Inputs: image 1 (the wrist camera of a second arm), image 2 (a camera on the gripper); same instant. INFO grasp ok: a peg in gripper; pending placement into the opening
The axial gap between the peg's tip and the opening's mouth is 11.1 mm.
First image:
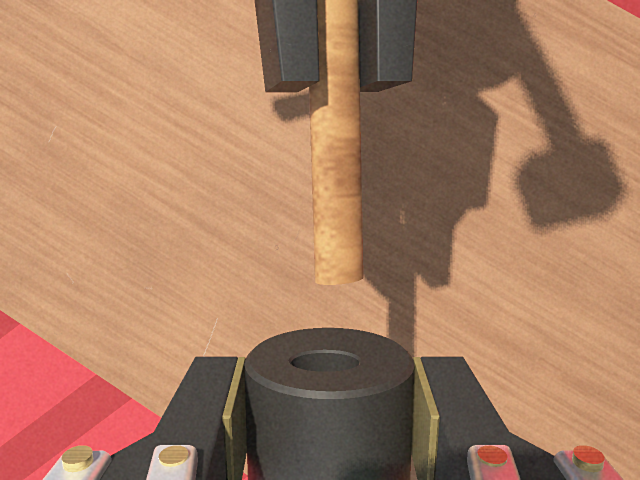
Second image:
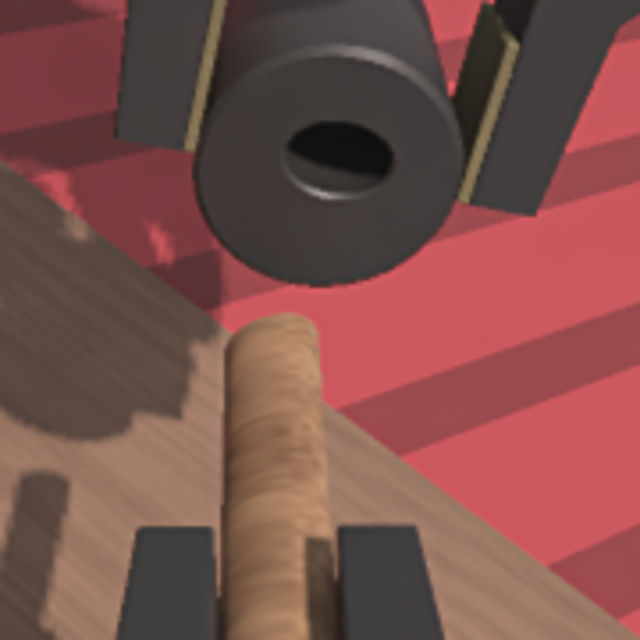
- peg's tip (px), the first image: [339, 279]
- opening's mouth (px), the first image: [325, 360]
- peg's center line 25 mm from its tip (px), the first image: [336, 178]
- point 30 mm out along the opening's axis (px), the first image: [325, 221]
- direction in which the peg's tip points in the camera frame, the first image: [0.03, 0.99, 0.14]
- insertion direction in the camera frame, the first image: [0.00, 0.98, 0.20]
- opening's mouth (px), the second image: [338, 160]
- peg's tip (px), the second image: [270, 345]
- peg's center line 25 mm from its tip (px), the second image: [273, 468]
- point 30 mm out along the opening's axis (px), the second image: [348, 275]
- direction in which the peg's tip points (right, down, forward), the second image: [0.08, -0.64, 0.77]
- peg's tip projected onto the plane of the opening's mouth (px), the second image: [270, 302]
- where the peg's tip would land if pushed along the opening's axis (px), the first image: [339, 321]
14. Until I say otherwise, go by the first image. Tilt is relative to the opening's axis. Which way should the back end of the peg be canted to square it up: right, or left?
It should be canted right.
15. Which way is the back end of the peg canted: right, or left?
It's canted left.
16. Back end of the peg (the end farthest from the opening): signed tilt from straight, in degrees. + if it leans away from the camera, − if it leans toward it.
3°
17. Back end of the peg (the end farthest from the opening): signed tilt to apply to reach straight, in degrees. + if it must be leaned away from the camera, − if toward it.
-3°
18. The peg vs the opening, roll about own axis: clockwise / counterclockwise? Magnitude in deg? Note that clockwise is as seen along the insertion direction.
42° counterclockwise
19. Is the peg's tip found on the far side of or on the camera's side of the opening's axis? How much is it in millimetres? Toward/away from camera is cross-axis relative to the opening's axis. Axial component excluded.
24 mm to the far side
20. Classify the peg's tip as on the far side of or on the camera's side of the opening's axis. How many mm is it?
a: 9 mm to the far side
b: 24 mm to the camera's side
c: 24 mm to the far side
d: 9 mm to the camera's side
c
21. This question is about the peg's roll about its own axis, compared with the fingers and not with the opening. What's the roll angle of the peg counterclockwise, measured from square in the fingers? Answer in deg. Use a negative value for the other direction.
28
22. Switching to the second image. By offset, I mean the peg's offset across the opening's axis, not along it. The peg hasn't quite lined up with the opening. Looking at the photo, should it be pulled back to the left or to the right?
It should be pulled back to the right.
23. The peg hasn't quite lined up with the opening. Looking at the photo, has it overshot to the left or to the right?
It has overshot to the left.
